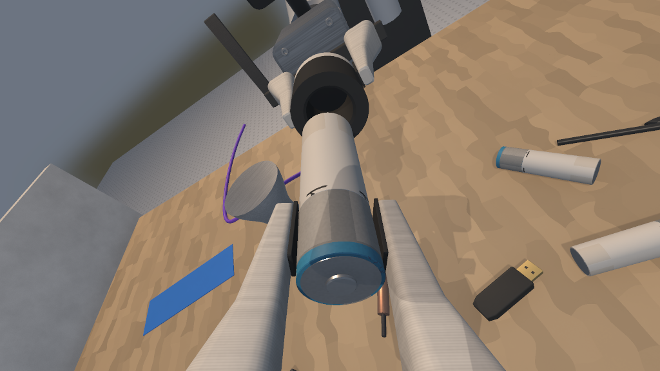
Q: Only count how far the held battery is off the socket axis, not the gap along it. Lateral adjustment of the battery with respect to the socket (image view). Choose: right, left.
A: Right

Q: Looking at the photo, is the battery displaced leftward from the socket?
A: Yes

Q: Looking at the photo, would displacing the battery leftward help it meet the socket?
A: No

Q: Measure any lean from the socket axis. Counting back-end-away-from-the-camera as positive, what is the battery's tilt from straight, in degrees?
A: 1.9 degrees

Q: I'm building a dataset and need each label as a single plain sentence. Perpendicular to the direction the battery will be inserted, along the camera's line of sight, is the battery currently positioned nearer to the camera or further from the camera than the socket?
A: It is positioned further from the camera.

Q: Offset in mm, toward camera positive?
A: -1.1 mm
